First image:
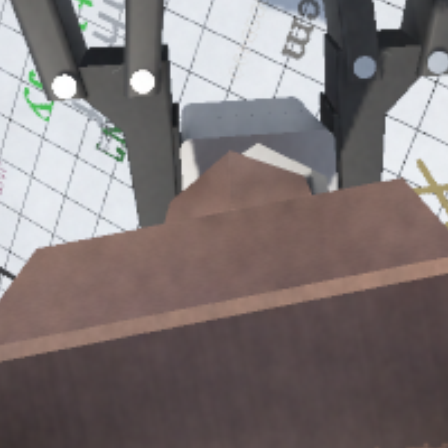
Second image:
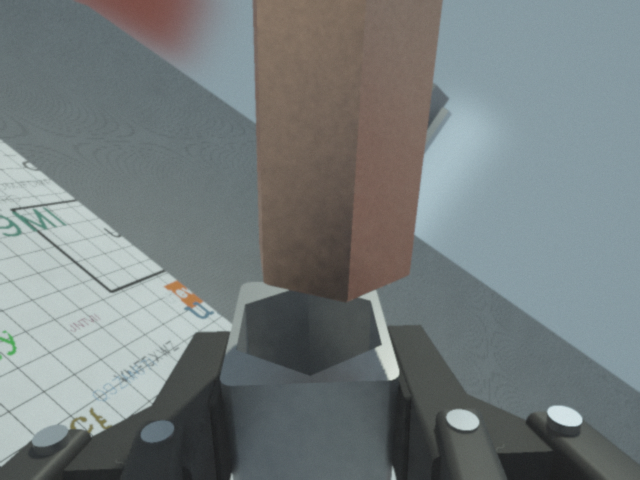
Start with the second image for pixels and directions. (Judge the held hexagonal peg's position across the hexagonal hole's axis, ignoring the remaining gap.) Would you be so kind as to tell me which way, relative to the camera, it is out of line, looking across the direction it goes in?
Toward the camera
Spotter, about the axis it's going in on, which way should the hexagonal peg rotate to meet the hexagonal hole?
Clockwise
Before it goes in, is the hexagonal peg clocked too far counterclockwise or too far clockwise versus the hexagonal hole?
counterclockwise
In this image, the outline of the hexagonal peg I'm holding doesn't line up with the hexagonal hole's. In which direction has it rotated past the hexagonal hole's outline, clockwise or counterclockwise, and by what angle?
Counterclockwise, 7°.
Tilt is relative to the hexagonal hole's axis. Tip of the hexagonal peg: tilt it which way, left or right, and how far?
2° to the right
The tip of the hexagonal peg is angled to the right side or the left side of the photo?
It is angled to the left side.
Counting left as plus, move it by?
4 mm
